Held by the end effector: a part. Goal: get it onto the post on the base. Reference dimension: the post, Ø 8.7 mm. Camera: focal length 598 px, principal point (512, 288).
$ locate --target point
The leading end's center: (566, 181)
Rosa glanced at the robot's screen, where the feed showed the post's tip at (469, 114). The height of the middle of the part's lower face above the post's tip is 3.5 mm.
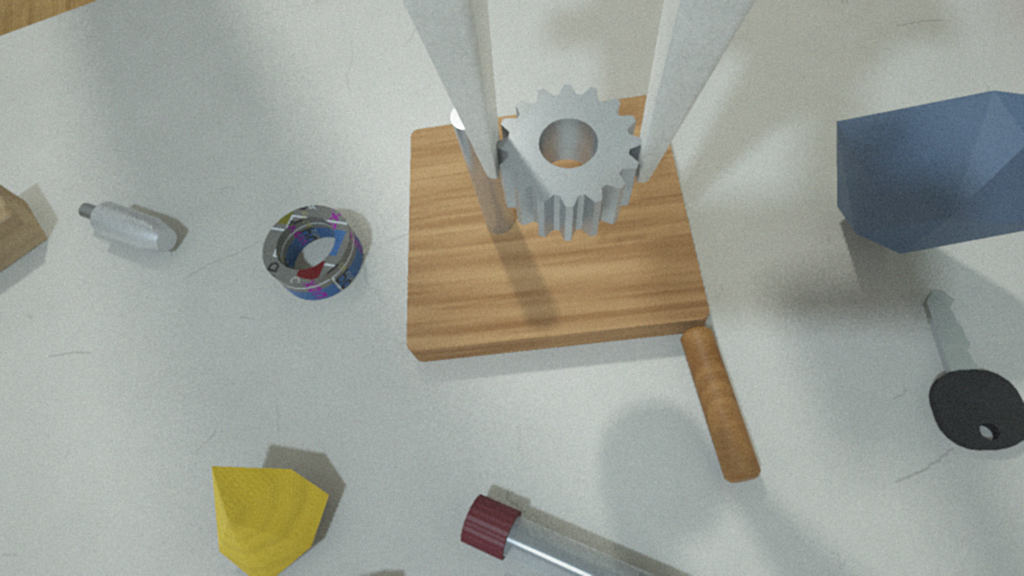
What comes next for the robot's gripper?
Swing the part's rear end 4 degrees left and 6 degrees away from the camera, pivoting on its leading end. Shift the part 1.75 cm left and 2.70 cm away from the camera. Then push it straight on.
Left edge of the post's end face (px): (450, 118)
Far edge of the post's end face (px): (466, 101)
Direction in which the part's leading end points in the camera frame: [0.06, 0.37, 0.93]
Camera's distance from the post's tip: 14.3 cm
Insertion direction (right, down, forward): [0.14, 0.45, 0.88]
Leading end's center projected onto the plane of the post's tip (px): (567, 192)
